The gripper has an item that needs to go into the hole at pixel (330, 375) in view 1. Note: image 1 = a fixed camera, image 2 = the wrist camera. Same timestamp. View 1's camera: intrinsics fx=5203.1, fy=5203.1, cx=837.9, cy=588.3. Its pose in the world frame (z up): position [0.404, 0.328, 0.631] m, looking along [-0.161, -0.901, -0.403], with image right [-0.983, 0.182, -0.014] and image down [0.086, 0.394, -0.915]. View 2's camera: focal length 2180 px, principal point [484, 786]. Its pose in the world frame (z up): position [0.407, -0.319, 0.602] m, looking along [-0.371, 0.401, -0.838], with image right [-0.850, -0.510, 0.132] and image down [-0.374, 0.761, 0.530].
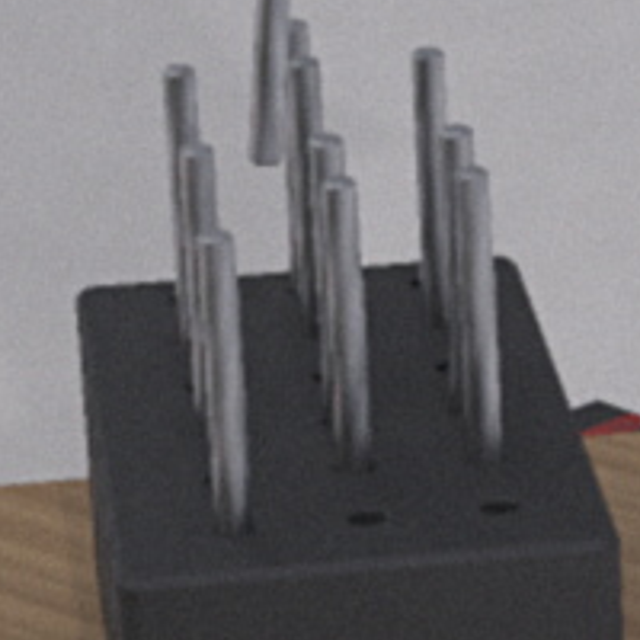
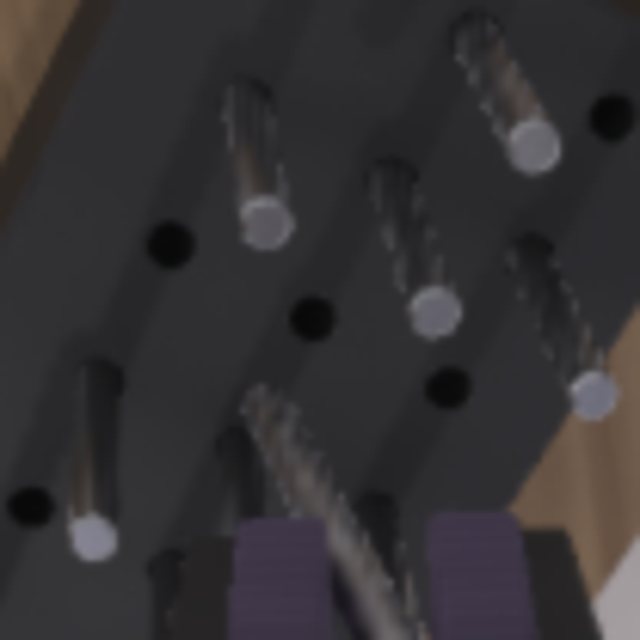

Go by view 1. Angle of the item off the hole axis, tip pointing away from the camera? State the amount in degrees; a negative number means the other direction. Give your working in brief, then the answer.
If it were straight, the item would be seen about 71° from end-on
It's seen about 76° from end-on
Its back end leans 76 - 71 = 5° away from the camera, so its tip points towards the camera
Final answer: -5
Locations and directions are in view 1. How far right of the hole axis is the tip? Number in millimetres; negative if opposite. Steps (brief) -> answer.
Tip at [264, 163], hole at [330, 375]
Gap along the axis ≈ 27.7 mm
Pushed straight in, it lands at [278, 380]
Its miss has a component of 52.4 px left
Scale that way ≈ 8.29 px/mm
Offset = 52.4 / 8.29 = 6.3 mm
Final answer: -6.3
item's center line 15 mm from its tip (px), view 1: [271, 40]
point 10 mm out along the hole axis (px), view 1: [325, 297]
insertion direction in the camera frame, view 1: [0.01, 0.92, 0.40]
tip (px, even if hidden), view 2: [266, 404]
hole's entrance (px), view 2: [313, 320]
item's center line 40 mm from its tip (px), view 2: [374, 614]
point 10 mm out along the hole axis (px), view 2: [321, 357]
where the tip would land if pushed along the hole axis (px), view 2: [252, 293]
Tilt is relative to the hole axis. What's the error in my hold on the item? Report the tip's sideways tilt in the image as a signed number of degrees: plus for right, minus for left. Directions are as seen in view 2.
-8°
